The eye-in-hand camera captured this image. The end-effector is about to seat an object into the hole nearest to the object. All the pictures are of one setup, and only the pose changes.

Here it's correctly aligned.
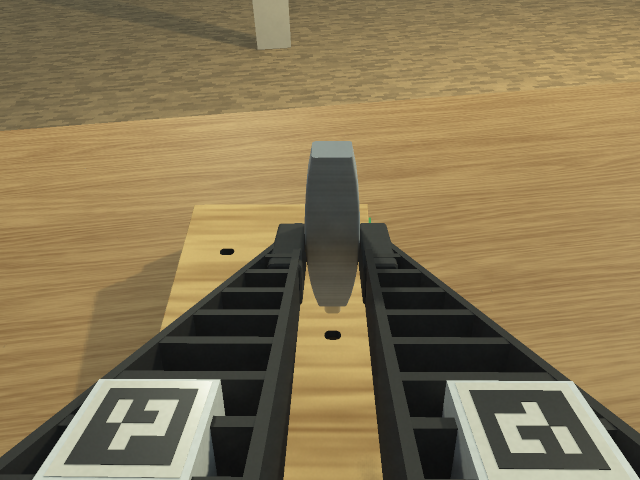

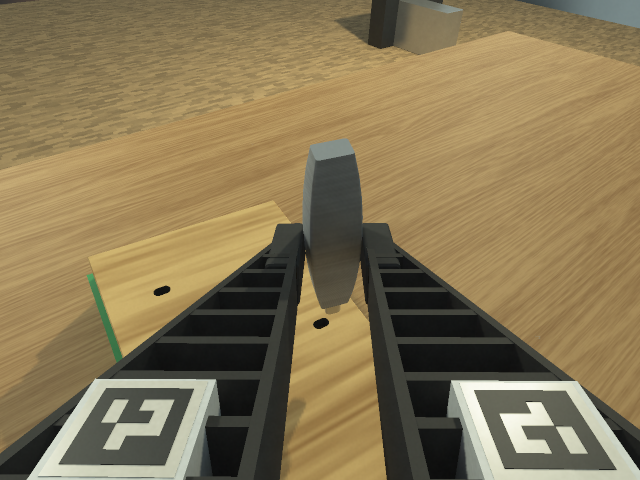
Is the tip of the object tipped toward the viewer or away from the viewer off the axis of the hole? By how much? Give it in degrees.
Away, 5°
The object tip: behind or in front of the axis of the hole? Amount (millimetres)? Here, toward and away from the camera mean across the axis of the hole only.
In front, 2.6 mm
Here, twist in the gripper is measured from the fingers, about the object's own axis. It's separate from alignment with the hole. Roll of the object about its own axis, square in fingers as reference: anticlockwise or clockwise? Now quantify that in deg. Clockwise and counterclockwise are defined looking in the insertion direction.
Anticlockwise, 17°
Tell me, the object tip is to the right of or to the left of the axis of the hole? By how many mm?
Right, 3.1 mm
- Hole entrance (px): (321, 323)
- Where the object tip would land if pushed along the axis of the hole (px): (328, 330)
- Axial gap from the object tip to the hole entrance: 12.5 mm
